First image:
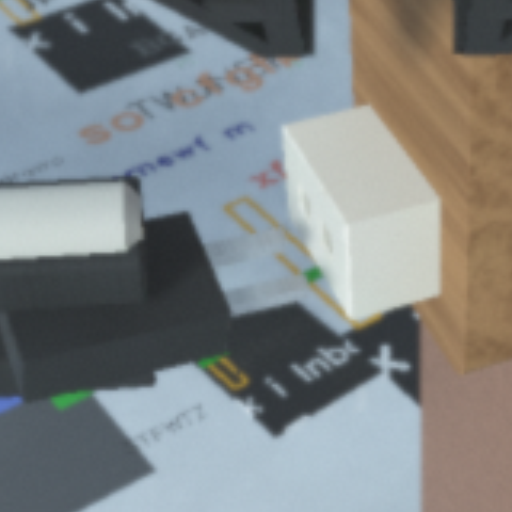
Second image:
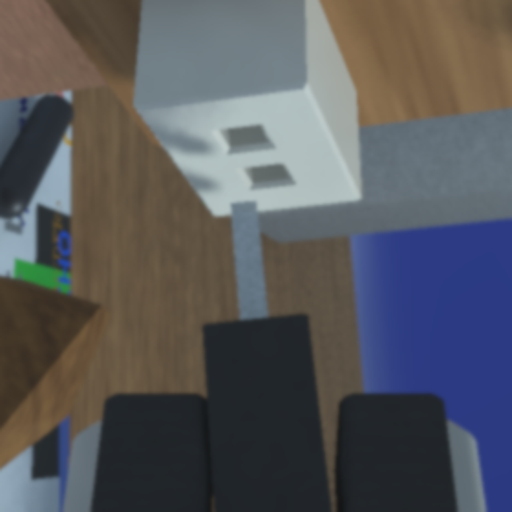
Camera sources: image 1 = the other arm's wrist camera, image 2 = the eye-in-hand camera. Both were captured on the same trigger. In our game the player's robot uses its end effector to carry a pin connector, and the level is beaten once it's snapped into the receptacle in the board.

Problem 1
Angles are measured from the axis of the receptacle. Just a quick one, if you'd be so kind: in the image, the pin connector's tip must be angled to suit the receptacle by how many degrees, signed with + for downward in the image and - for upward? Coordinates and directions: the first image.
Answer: -3°
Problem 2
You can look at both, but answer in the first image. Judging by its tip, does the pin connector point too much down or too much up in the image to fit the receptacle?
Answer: down
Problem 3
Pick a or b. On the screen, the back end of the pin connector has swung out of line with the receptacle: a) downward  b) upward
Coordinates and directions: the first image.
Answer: b
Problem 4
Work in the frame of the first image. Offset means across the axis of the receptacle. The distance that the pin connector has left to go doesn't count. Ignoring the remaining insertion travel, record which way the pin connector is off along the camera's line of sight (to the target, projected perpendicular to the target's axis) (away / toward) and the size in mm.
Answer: Toward, 2 mm
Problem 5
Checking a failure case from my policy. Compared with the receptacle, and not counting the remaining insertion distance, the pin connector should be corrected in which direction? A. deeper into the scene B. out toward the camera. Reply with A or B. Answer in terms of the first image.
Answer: A
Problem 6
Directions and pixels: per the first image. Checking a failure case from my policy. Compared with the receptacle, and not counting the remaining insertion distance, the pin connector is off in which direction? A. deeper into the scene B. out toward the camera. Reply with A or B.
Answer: B
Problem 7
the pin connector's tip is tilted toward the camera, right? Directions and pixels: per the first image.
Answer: no
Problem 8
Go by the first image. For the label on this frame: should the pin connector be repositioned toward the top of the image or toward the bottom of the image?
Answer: Top
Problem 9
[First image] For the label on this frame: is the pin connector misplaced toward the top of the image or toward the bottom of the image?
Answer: Bottom
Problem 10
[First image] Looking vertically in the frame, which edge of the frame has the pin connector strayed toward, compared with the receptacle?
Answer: The bottom edge
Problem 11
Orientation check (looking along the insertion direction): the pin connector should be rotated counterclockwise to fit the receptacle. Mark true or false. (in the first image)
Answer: True
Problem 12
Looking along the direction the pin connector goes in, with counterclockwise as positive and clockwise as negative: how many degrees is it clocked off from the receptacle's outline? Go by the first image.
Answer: -15°
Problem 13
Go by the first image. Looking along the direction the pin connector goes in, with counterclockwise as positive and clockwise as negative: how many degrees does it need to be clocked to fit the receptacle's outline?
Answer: 15°
